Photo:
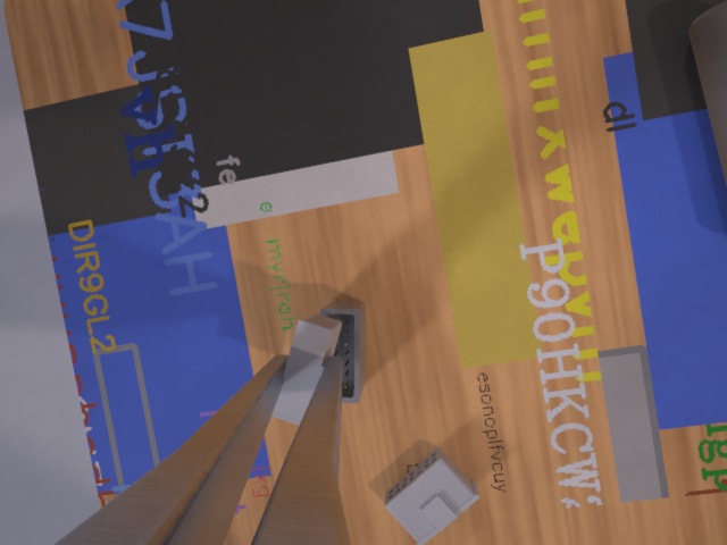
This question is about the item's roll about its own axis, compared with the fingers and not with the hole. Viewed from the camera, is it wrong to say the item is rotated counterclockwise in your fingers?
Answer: Yes
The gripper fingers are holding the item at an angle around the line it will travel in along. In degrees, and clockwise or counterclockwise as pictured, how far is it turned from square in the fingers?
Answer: 15.4 degrees, clockwise
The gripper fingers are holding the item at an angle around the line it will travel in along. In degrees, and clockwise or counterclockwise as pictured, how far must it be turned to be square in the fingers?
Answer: 15.4 degrees, counterclockwise
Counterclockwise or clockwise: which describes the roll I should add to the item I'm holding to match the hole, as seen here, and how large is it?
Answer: Counterclockwise, 15.4°.
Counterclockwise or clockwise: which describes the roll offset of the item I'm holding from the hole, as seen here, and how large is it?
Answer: Clockwise, 15.4°.
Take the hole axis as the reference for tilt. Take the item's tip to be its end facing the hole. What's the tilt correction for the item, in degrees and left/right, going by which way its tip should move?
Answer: 2.0° left
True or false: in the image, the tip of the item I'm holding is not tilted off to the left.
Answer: True
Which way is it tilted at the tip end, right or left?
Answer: right
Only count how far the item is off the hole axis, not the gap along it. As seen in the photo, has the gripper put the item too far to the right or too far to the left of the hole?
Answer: It has put it too far to the left.
